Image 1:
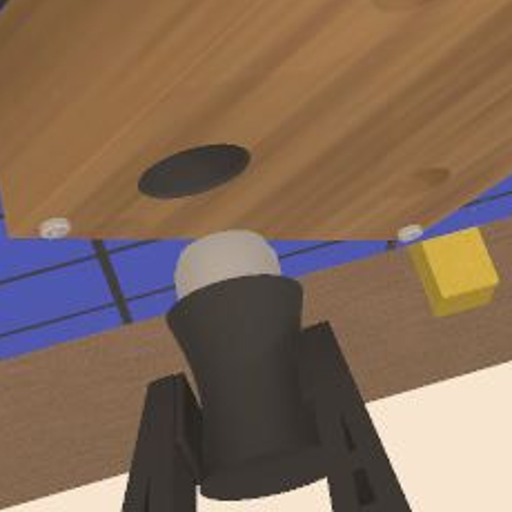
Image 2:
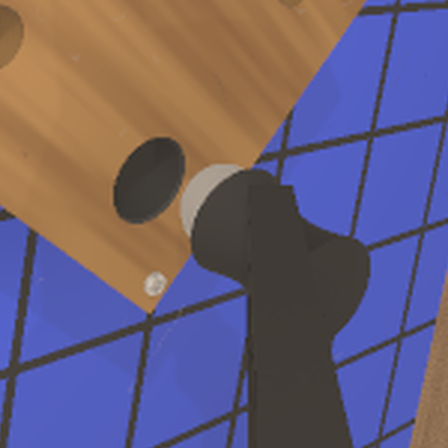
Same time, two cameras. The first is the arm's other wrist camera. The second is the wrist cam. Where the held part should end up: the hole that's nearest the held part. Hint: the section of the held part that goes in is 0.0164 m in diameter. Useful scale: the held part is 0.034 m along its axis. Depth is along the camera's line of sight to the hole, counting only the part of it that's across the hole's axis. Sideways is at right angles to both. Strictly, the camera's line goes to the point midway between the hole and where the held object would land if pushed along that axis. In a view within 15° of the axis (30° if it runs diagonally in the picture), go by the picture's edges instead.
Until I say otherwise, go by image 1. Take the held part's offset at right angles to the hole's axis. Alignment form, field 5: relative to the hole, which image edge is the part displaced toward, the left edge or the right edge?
Right edge
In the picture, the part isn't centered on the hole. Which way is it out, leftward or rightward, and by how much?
Rightward, 0.7 mm
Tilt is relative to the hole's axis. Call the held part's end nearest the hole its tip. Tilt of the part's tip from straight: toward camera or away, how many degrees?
Away, 6°
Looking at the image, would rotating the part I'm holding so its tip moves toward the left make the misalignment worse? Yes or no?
No
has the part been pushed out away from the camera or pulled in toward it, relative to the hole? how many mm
pushed out away from the camera, 5.4 mm
